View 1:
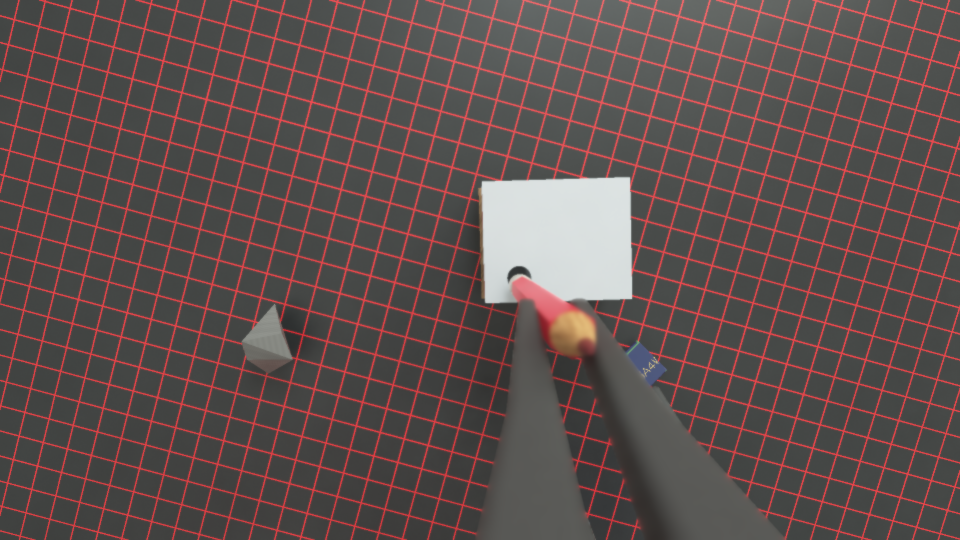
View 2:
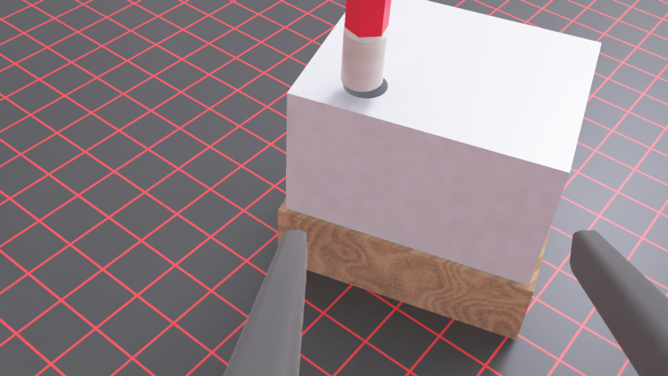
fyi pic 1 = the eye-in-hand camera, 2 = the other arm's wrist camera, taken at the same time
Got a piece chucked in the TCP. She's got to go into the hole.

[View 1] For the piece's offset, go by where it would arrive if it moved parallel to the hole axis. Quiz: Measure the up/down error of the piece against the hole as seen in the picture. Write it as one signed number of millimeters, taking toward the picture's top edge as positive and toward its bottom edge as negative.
-3.0 mm

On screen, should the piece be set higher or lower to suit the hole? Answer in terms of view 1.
higher
